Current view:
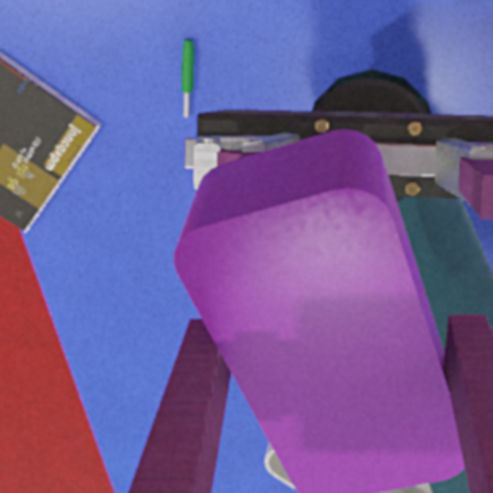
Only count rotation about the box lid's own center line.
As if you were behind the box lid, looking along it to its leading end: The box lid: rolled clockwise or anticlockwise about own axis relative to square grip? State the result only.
anticlockwise
